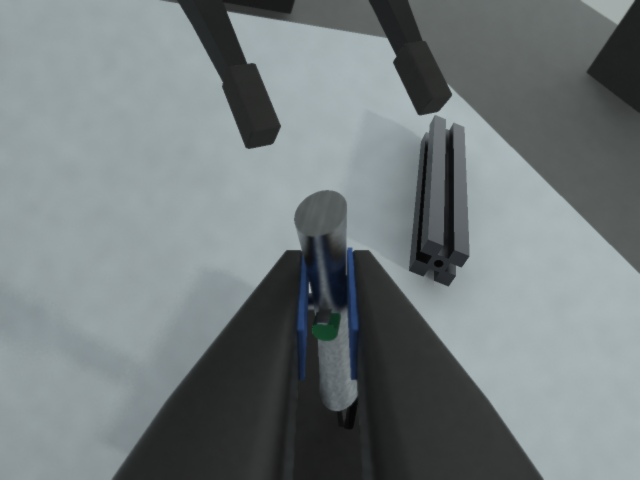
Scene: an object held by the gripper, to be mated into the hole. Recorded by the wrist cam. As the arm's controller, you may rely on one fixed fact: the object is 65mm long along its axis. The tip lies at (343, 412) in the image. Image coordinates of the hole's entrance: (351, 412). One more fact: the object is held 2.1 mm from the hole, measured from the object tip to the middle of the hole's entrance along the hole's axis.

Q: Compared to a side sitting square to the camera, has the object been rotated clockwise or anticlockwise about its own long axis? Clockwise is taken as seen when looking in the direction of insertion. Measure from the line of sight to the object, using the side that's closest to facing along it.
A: clockwise
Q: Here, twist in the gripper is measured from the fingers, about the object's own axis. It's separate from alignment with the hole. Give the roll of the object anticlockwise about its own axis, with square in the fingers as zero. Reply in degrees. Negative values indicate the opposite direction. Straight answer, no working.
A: -9
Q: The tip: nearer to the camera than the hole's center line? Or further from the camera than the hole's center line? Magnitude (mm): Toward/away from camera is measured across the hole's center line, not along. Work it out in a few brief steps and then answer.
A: Tip at (343, 412), hole at (351, 412)
Gap along the axis ≈ 2.1 mm
Pushed straight in, it lands at (343, 417)
Its miss has a component of 4.7 px nearer to the camera
Scale that way ≈ 3.02 px/mm
Offset = 4.7 / 3.02 = 1.6 mm
Final answer: nearer, 1.6 mm
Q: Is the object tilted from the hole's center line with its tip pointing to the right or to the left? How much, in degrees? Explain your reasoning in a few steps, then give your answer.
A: Tip at (343, 412)
50 mm back along its center line: (327, 269)
If it were straight, that would be at (342, 270)
The difference has a component of 14.8 px to the left
At about 4.51 px/mm, that's 14.8 / 4.51 = 3.3 mm
Its tail end leans asin(3.3 / 50) = 4° that way, so its tip points to the right
Final answer: right, 4°
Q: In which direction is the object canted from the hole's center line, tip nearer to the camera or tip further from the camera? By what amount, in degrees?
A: nearer, 1°
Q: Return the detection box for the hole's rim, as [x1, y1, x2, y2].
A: [343, 396, 358, 429]
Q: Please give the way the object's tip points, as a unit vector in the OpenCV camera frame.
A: [0.09, 0.81, 0.58]
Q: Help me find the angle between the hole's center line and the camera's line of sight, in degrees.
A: 37°
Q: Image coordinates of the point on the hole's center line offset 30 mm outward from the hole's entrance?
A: (351, 336)
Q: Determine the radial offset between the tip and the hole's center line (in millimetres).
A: 2.6 mm
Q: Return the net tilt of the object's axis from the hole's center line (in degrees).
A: 4°
